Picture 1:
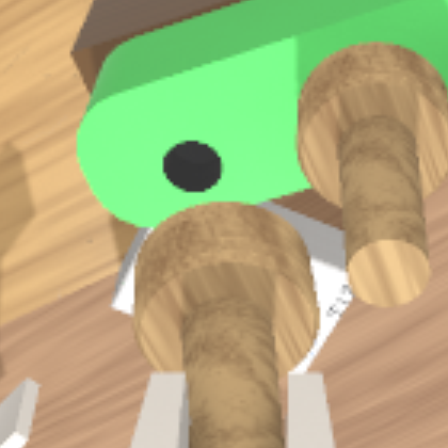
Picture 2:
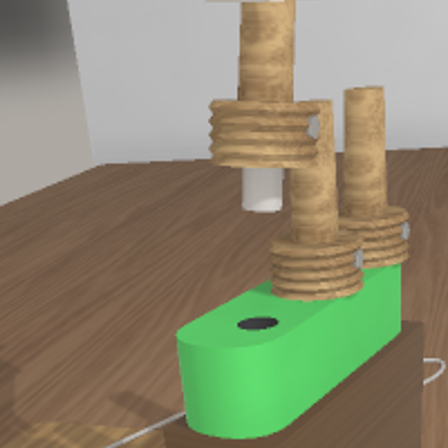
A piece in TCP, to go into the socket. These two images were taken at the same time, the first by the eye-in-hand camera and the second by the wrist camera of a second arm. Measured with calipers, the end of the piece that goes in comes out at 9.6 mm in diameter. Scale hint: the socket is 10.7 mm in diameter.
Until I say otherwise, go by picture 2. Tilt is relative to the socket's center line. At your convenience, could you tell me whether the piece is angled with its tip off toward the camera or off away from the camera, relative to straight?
Toward

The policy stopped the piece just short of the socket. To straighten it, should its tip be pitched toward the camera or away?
Its tip should be pitched away from the camera.

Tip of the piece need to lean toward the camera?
No

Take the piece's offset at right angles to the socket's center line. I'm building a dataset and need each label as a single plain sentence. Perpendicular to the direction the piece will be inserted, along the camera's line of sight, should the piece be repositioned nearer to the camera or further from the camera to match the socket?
It should be repositioned nearer to the camera.

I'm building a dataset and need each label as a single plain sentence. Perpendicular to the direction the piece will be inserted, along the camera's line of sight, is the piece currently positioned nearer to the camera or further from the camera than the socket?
It is positioned further from the camera.

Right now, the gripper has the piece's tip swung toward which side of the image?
Left

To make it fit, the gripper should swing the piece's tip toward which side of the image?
Right

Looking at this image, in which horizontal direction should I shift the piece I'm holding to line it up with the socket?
To the left.
